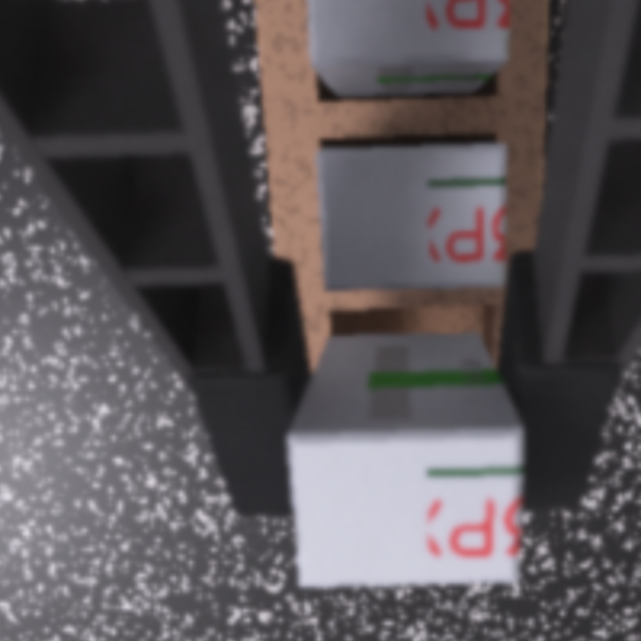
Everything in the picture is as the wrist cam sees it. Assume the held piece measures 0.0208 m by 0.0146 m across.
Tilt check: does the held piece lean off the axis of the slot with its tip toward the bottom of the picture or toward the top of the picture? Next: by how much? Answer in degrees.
0.0 deg
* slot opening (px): (412, 370)
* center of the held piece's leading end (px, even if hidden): (404, 386)
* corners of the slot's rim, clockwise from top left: (328, 309), (494, 304), (492, 428), (335, 432)
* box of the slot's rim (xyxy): [328, 304, 494, 432]
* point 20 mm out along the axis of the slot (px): (414, 399)
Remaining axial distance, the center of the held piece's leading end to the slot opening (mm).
Can't tell exactly when looking along the axis: roughly 0 to 15 mm. A side view would settle it.
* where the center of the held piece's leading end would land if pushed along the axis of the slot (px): (404, 372)
